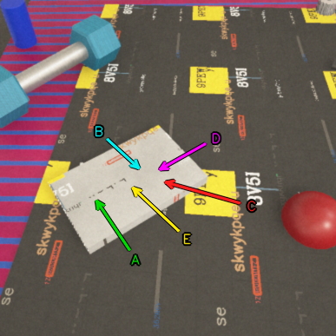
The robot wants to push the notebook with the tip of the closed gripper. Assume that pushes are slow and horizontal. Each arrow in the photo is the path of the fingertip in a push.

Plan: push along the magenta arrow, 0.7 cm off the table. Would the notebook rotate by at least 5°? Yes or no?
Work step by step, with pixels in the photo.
The push goes from (204, 144) to (160, 169).
In the photo, it goes mostly left.
The center of mass is at (128, 182).
The push's line passes through the center of mass.
Pushing left, through the center of mass, slides it with almost no turn.
Answer: No
